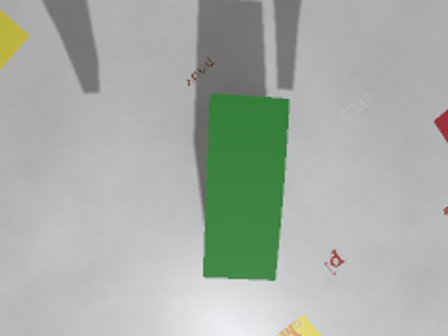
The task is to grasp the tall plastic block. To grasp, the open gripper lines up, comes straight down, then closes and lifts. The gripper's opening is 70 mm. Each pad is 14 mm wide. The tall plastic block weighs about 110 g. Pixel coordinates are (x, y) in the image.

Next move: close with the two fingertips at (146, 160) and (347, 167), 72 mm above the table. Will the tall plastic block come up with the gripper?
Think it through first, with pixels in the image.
Way in: clear.
Between the pads: nothing. They close 3 mm short of it.
Answer: No
